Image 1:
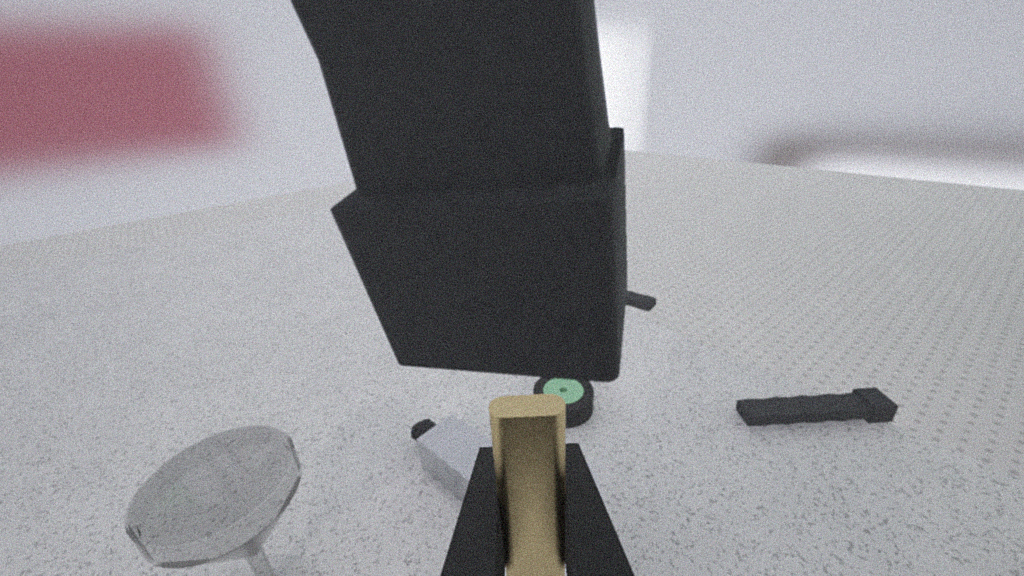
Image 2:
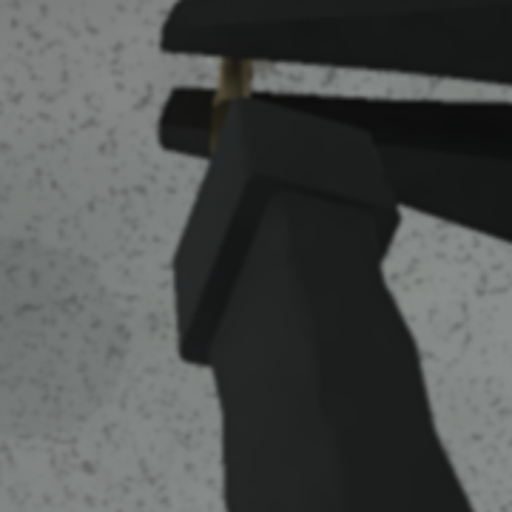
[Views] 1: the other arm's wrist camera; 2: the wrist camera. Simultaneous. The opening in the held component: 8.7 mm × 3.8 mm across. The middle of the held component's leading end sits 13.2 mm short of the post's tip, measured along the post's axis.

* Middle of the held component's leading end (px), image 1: [518, 321]
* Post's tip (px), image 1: [526, 405]
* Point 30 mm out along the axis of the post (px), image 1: [511, 102]
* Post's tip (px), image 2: [228, 139]
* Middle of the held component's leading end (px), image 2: [269, 199]
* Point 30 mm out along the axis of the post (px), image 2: [209, 281]
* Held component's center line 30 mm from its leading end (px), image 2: [319, 429]
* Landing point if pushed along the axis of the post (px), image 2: [271, 145]
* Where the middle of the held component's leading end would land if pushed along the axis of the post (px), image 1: [524, 435]
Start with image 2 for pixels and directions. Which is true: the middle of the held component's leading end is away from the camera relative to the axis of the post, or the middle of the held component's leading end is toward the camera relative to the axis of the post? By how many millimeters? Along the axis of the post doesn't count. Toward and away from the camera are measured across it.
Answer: 0 mm
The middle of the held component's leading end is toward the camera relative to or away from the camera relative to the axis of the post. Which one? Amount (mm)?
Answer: 0 mm
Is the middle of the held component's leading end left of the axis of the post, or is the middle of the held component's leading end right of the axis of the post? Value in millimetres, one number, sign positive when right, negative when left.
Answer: 4
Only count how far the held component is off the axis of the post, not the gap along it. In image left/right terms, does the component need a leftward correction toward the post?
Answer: Yes
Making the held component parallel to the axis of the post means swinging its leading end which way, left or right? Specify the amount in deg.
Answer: Right, 8°
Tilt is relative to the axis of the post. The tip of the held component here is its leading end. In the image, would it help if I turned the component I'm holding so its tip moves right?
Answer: Yes
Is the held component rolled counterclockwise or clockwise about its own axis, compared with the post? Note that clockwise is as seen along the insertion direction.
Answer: Clockwise
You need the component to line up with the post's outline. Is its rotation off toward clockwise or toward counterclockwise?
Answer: It's off toward clockwise.
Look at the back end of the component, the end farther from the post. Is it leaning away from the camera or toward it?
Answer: Away
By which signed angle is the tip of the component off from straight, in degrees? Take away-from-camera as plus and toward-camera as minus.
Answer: -6°
